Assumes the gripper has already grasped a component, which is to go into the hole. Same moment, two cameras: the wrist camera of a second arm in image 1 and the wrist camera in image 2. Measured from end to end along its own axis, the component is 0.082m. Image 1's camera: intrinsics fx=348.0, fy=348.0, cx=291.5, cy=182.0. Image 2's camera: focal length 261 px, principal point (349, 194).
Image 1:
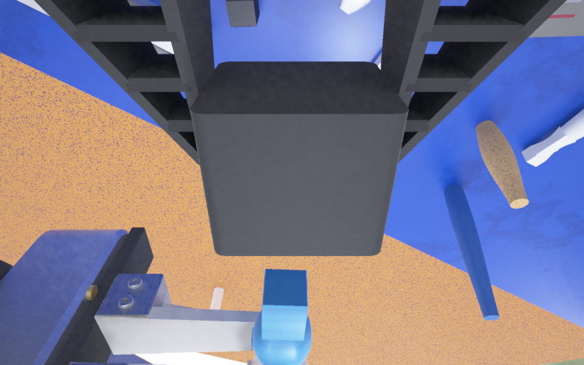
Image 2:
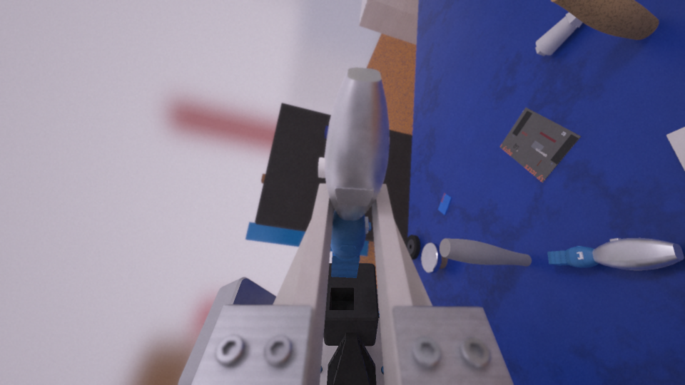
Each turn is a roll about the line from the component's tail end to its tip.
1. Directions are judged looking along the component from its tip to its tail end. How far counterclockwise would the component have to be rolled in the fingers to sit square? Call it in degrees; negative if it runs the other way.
0
